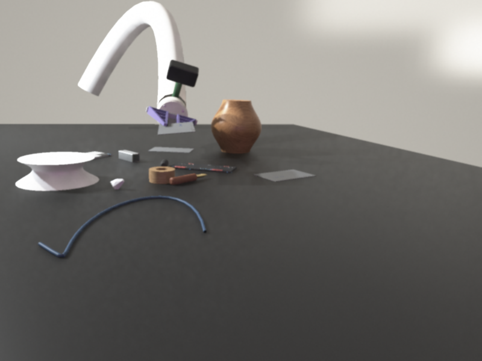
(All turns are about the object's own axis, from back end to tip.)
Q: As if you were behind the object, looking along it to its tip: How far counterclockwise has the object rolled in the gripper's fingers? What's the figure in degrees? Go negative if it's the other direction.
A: -20
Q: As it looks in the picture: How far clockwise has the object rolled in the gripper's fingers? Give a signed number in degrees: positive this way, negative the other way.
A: -20
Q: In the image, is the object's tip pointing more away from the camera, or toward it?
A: Toward
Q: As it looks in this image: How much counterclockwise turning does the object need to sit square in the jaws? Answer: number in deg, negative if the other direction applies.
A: -20
